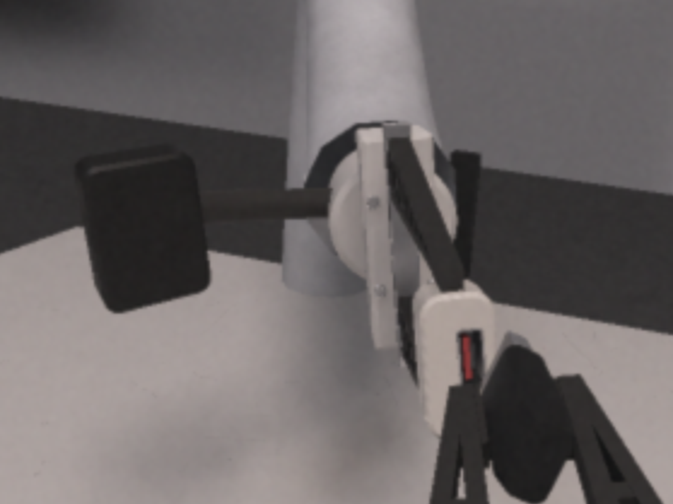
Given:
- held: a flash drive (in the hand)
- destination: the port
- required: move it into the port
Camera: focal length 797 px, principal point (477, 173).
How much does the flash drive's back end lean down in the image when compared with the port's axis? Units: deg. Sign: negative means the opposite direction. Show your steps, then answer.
Leading end at (504, 361)
30 mm back along its center line: (524, 422)
If it were straight, that would be at (545, 414)
The difference has a component of 6.8 px down in the image
At about 6.16 px/mm, that's 6.8 / 6.16 = 1.1 mm
Its back end leans asin(1.1 / 30) = 2° that way, so its leading end points up in the image
Answer: 2
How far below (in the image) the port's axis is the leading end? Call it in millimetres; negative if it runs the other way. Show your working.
Leading end at (504, 361), port at (471, 358)
Gap along the axis ≈ 24.0 mm
Pushed straight in, it lands at (481, 331)
Its miss has a component of 27.3 px up in the image
Scale that way ≈ 4.37 px/mm
Offset = 27.3 / 4.37 = 6.2 mm
Answer: -6.2
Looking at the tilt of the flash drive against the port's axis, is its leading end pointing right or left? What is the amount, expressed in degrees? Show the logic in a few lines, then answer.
Leading end at (504, 361)
30 mm back along its center line: (524, 422)
If it were straight, that would be at (545, 414)
The difference has a component of 20.5 px left
At about 6.1 px/mm, that's 20.5 / 6.1 = 3.4 mm
Its back end leans asin(3.4 / 30) = 7° that way, so its leading end points right
Answer: Right, 7°
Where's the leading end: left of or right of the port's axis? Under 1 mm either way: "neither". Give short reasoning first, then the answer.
Leading end at (504, 361), port at (471, 358)
Gap along the axis ≈ 24.0 mm
Pushed straight in, it lands at (481, 331)
Its miss has a component of 9.3 px right
Scale that way ≈ 4.36 px/mm
Offset = 9.3 / 4.36 = 2.1 mm
Answer: Right
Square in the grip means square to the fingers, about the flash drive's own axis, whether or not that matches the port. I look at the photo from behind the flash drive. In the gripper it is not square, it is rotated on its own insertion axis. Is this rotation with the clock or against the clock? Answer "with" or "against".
with
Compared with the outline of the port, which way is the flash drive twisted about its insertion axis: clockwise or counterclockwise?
It's twisted clockwise.
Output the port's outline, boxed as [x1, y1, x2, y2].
[458, 329, 484, 387]
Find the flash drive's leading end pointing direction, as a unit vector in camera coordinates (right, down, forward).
[-0.08, -0.09, 0.99]
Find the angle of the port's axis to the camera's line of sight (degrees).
19°
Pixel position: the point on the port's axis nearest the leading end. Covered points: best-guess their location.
(493, 393)
